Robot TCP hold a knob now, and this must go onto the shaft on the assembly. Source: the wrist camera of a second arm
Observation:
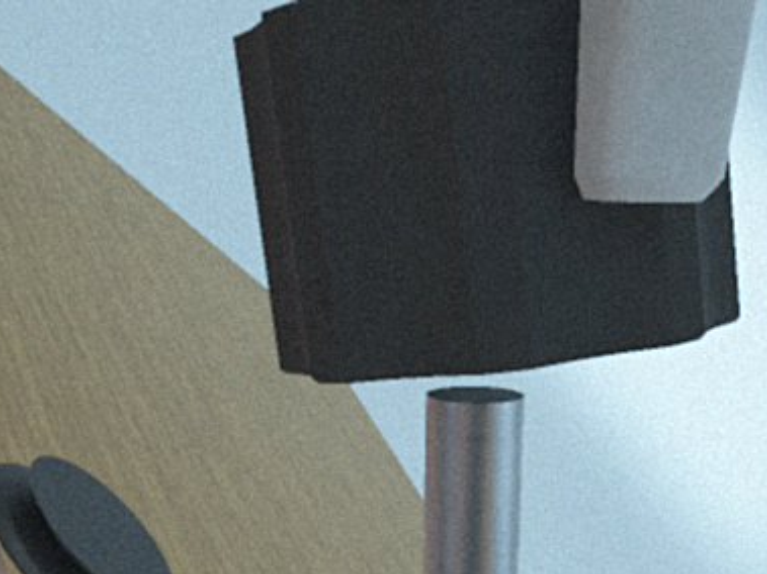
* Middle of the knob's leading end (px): (507, 346)
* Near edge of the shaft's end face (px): (474, 403)
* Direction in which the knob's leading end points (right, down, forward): [0.12, 0.97, 0.20]
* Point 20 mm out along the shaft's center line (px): (484, 16)
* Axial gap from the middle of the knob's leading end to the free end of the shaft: 1.9 mm
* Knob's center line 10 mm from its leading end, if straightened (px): (512, 172)
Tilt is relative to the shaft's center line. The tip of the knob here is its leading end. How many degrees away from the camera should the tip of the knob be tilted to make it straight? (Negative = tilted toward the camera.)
2.8°
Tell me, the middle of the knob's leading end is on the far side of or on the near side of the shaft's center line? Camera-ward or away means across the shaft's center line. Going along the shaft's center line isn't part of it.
Far side
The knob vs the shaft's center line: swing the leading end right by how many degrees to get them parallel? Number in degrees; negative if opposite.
-7.8
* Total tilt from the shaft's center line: 8.3°
